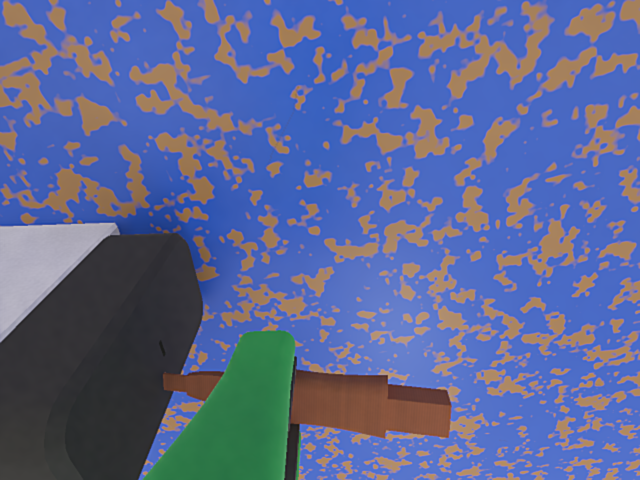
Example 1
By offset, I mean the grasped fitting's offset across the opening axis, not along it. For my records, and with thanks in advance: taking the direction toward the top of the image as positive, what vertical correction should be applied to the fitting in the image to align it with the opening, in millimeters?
+8 mm
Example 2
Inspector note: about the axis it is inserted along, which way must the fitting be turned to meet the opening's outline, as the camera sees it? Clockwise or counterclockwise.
counterclockwise
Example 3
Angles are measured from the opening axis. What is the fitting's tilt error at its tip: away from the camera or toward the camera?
The tip is off by 5.7° away from the camera.
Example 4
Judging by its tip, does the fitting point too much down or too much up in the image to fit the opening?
up
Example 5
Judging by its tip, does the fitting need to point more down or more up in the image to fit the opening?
down
